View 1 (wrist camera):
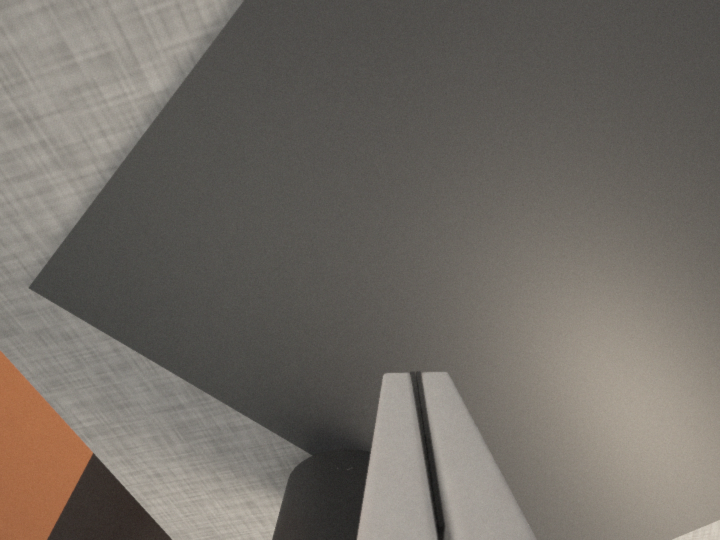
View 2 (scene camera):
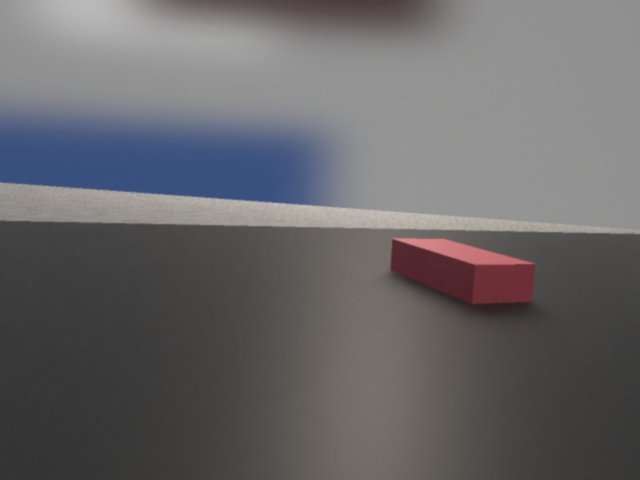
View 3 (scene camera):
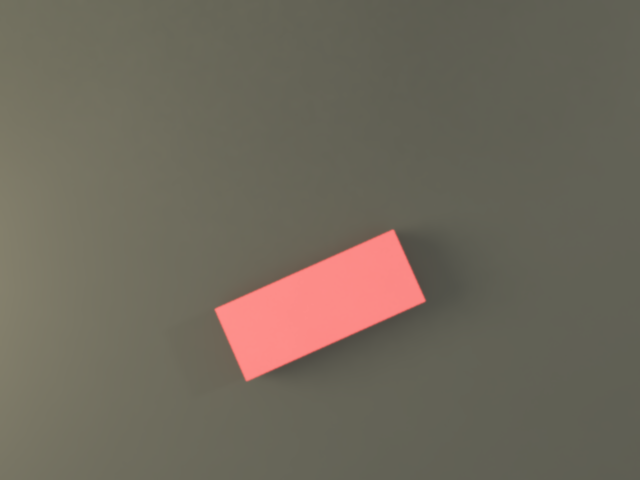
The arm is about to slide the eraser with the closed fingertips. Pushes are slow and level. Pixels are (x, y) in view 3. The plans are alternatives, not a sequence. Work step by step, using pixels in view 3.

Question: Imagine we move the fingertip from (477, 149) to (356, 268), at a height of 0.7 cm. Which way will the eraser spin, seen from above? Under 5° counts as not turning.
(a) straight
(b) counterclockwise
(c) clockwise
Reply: Center of mass: (320, 304)
The line of the push goes through the center of mass.
That leaves almost no lever to turn it.
Answer: a

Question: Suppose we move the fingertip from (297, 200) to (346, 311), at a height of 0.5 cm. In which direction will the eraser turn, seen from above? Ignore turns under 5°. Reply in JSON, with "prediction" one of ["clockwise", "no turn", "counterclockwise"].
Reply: Center of mass: (320, 304)
Looking along the push, its line passes 0.6 cm left of the center of mass.
Pushing on the left turns it clockwise.
Answer: {"prediction": "clockwise"}

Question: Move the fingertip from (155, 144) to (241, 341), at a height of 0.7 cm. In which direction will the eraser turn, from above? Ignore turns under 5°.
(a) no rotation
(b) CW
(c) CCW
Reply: Center of mass: (320, 304)
Looking along the push, its line passes 2.4 cm right of the center of mass.
Pushing on the right turns it counterclockwise.
Answer: c

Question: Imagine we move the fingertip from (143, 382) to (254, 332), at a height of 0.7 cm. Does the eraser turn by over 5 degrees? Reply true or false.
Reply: Center of mass: (320, 304)
The line of the push goes through the center of mass.
That leaves almost no lever to turn it.
Answer: false

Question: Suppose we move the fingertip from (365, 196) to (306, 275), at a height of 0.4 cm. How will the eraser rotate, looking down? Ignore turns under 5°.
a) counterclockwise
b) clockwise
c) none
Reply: Center of mass: (320, 304)
Looking along the push, its line passes 0.8 cm right of the center of mass.
The fingertip meets that side 61° from head-on, so it slides along it, and the force ends up near the center of mass.
Answer: c
